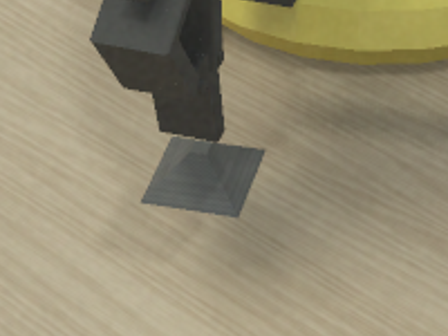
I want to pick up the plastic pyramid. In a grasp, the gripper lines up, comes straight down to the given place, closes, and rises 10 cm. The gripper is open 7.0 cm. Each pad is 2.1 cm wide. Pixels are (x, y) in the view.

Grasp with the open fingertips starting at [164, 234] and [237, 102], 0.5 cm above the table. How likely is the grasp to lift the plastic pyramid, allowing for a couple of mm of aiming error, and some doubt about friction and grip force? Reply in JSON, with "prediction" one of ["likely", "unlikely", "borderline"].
{"prediction": "unlikely"}
